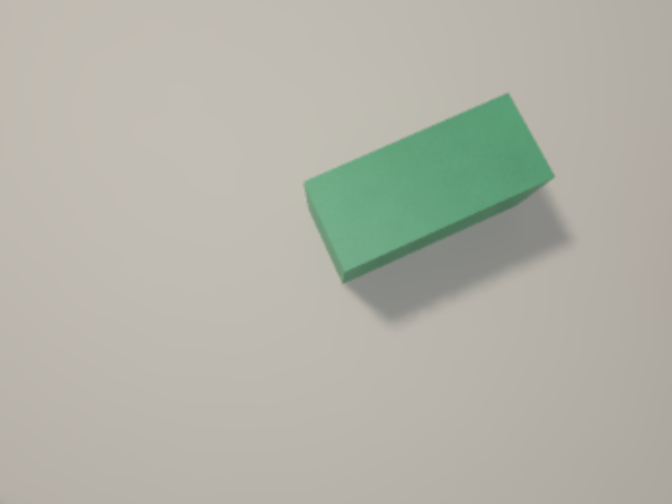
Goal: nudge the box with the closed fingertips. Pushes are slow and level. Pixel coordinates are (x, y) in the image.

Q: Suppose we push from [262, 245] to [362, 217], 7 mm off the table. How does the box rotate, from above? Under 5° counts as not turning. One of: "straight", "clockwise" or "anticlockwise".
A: straight
